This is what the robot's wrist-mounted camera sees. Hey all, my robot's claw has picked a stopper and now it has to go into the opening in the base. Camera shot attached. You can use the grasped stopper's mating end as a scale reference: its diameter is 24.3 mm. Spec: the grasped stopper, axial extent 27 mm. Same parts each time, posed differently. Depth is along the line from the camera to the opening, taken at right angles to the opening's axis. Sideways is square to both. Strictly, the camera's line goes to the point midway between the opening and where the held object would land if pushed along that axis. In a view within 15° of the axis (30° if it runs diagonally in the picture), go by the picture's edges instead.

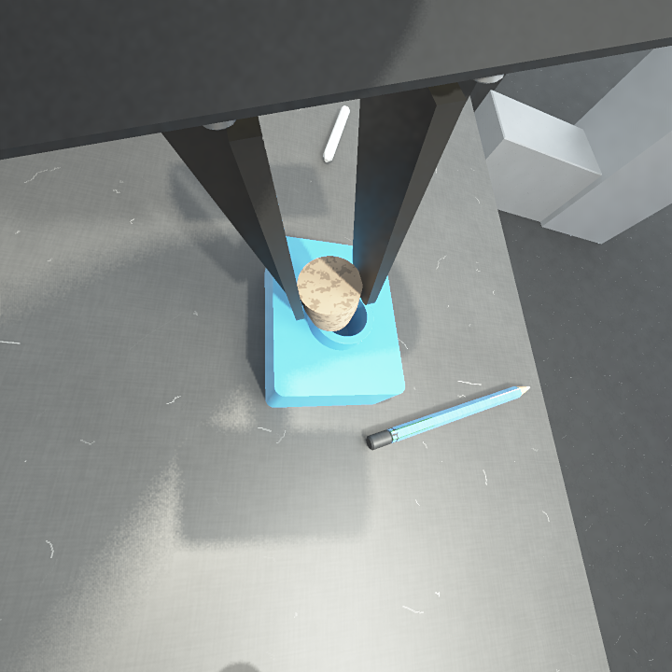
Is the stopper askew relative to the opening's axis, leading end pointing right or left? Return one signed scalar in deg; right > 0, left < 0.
13
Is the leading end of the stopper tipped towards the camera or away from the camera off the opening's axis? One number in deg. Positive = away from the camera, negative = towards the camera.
13
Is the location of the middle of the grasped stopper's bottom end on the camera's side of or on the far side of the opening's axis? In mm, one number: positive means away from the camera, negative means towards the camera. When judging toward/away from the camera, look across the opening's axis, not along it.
-8
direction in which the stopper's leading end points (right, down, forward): [0.00, 0.32, 0.95]
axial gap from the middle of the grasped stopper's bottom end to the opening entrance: 6 mm

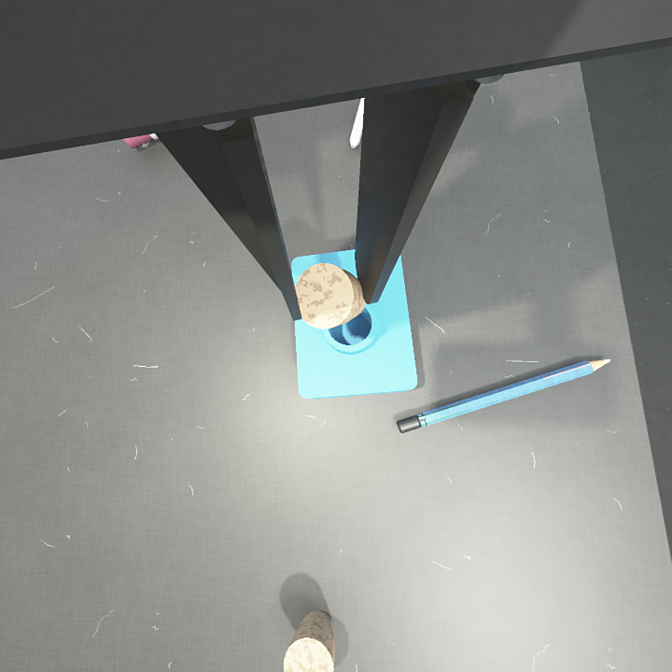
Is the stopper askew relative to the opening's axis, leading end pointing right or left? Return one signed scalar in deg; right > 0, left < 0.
19
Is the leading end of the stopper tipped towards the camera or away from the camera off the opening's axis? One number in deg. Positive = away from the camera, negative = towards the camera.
12
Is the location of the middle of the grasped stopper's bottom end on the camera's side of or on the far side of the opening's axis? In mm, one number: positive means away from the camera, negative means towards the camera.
5
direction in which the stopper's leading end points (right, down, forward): [0.37, -0.10, 0.92]
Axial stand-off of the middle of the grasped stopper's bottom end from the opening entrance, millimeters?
Can't tell exactly from nearly end-on: roughly 25 to 44 mm. A side view would help.

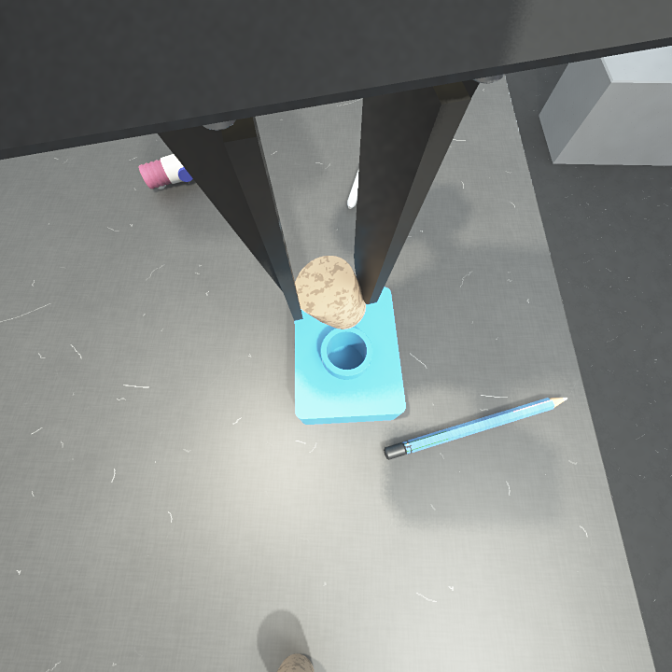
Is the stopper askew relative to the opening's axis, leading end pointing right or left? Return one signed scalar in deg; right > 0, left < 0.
19
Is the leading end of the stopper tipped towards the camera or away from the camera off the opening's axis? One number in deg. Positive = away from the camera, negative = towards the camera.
6
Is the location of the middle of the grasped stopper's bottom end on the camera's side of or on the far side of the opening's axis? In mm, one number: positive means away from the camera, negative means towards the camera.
2
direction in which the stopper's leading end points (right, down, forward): [0.34, 0.27, 0.90]
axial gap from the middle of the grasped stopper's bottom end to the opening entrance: 54 mm

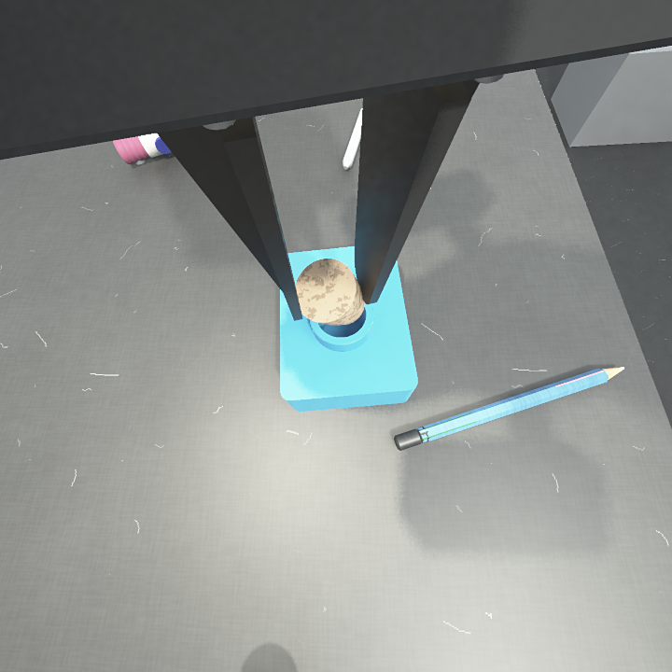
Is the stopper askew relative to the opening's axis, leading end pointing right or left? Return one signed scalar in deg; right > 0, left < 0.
15
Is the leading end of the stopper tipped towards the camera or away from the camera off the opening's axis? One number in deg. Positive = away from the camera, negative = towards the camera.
15
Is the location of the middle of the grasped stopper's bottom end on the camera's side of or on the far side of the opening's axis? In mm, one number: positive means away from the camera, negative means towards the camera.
0
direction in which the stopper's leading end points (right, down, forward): [0.31, 0.10, 0.95]
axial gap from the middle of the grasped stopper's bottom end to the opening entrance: 12 mm

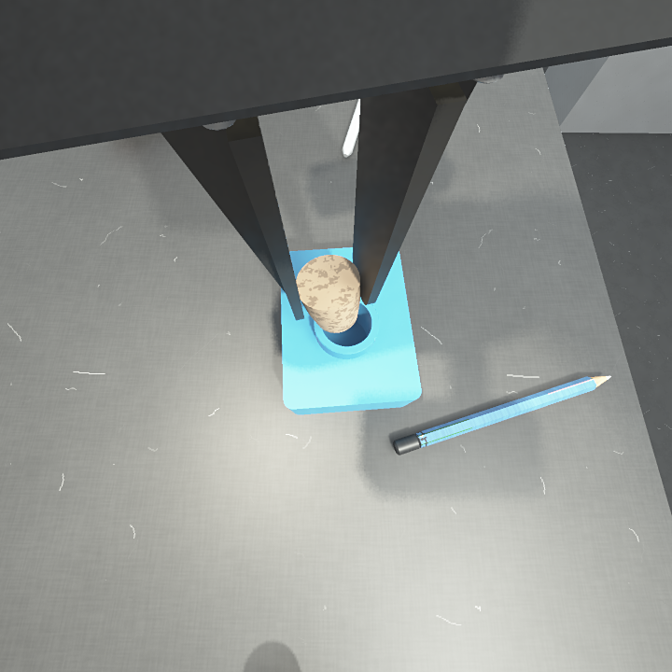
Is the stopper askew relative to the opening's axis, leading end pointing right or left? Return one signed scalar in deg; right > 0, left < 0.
8
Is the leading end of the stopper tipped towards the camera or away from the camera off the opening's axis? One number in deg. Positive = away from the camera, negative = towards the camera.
-5
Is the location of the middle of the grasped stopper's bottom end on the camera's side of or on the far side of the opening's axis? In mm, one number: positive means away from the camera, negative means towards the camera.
1
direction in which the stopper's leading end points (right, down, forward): [0.13, 0.40, 0.91]
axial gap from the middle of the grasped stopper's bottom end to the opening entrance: 9 mm

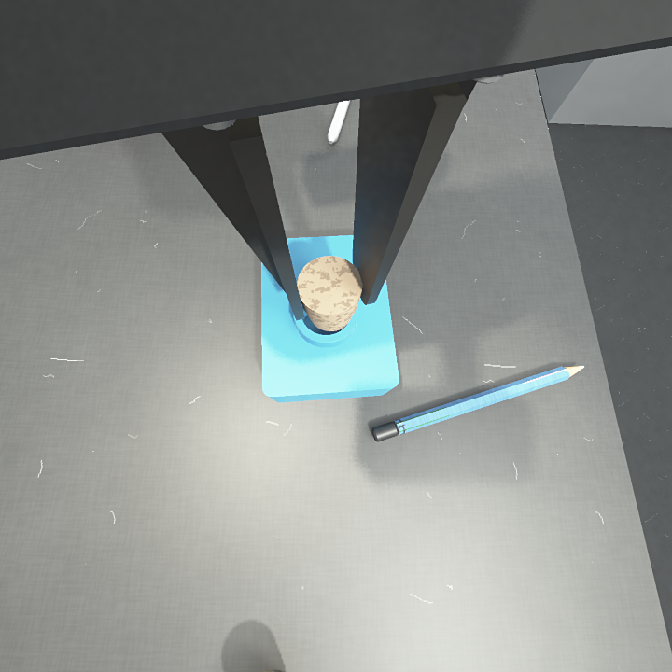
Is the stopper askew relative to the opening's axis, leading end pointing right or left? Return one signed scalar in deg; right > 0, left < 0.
2
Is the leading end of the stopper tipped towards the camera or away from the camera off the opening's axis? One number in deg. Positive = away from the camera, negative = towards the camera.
-2
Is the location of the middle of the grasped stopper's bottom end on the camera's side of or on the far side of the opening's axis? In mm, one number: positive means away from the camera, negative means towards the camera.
-3
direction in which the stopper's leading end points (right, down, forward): [0.00, 0.32, 0.95]
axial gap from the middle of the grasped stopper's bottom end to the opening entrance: 8 mm
